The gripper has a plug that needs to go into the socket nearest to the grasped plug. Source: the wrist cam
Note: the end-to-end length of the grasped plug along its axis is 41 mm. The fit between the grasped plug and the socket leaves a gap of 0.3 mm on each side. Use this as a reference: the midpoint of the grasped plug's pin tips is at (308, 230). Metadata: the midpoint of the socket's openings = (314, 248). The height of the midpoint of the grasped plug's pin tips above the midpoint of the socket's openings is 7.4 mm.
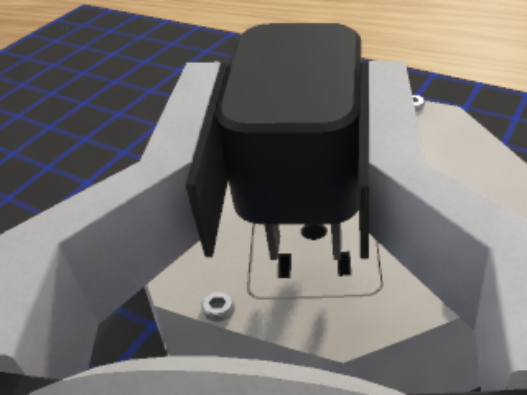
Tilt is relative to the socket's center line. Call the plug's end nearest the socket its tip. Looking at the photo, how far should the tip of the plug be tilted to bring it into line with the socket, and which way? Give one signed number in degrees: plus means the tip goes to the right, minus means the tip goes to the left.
-2°

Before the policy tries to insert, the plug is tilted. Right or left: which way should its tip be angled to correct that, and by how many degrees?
Left, 2 degrees

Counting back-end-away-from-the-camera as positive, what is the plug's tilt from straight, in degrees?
-8 degrees

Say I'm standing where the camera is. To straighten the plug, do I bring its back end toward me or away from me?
Away

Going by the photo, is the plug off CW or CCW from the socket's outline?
It's off 4° CW.

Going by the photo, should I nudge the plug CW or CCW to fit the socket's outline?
Nudge it 4° CCW.

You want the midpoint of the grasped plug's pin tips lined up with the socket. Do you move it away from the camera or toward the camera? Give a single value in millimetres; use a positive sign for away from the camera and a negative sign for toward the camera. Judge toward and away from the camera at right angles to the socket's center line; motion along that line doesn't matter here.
+3

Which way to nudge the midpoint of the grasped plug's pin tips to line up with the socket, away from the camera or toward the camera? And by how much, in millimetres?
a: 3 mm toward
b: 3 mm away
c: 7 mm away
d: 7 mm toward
b

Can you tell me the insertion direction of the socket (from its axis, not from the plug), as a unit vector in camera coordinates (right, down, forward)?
[-0.04, 0.85, 0.52]

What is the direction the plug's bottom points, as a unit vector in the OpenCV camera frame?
[-0.03, 0.77, 0.63]

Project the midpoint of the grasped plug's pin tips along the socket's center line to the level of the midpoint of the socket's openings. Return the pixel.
(309, 256)

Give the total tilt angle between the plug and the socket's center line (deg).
8
